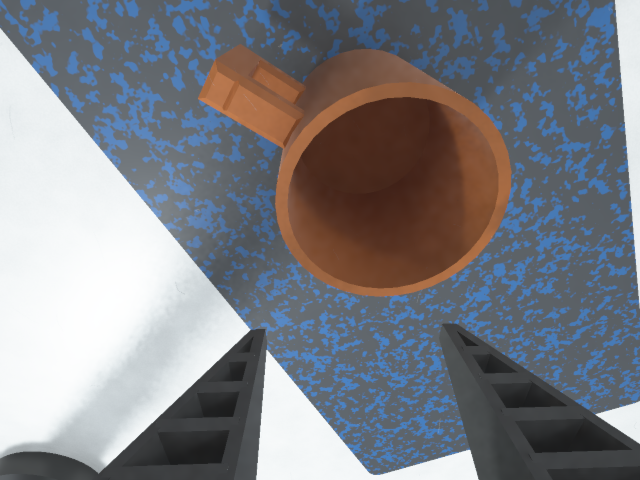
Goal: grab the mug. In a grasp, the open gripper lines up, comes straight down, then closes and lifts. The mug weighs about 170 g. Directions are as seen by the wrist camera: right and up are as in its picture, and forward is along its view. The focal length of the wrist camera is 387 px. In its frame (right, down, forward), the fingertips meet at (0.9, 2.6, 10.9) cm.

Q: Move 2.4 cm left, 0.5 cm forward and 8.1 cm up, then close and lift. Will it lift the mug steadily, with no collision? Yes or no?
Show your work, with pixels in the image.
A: Open fingertips: (187, 54) and (354, 51)
Their height above the table: 5.4 cm
Way in: a finger hits the mug at (393, 85).
Answer: No
